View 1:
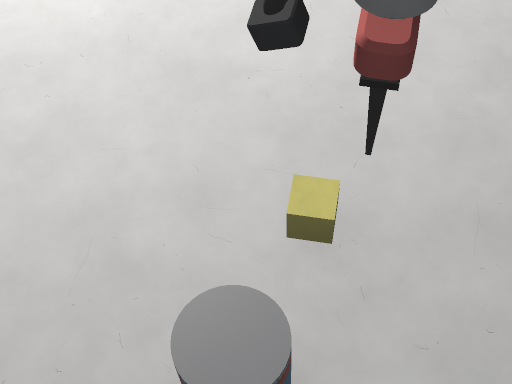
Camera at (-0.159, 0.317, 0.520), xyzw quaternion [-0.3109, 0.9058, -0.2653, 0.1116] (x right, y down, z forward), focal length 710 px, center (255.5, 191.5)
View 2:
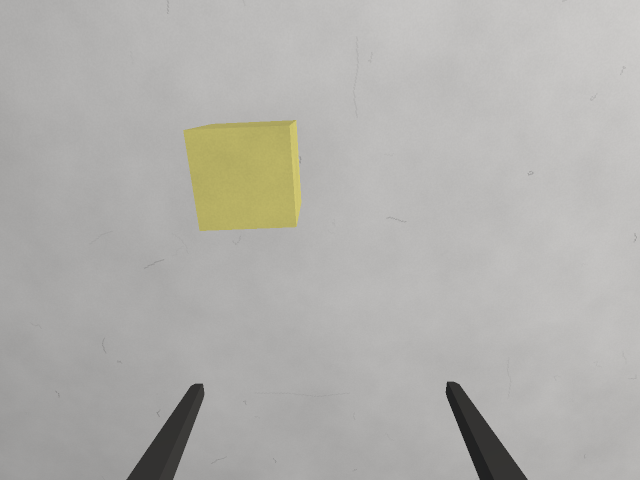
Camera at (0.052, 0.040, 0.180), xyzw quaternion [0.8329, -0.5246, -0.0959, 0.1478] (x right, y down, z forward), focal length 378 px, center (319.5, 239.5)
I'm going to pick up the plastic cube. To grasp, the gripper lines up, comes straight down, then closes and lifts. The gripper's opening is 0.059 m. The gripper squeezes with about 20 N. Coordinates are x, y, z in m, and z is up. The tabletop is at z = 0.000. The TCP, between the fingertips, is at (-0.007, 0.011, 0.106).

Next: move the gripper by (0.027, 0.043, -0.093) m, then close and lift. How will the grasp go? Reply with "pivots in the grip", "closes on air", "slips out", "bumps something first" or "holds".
holds
